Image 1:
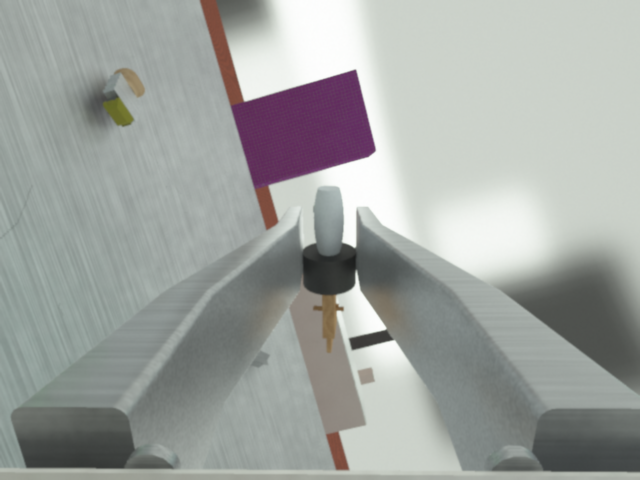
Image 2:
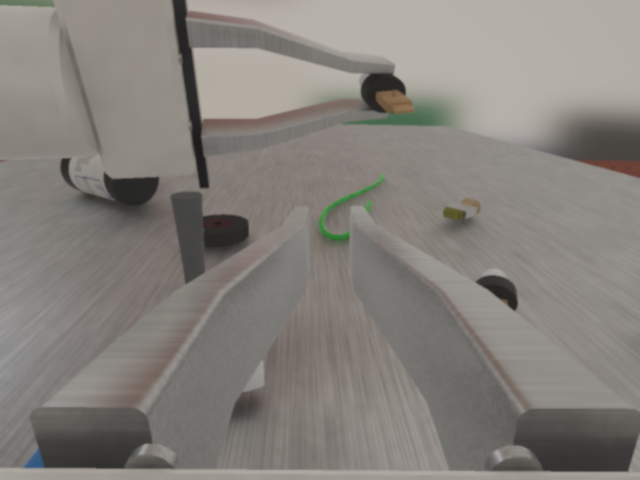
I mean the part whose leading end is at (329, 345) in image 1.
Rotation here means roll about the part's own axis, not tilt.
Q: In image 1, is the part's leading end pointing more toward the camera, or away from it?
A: Away
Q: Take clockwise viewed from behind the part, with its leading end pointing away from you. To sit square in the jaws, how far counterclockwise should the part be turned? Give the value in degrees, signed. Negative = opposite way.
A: 5
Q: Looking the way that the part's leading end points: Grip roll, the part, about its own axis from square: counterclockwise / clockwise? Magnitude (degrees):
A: Clockwise, 5°
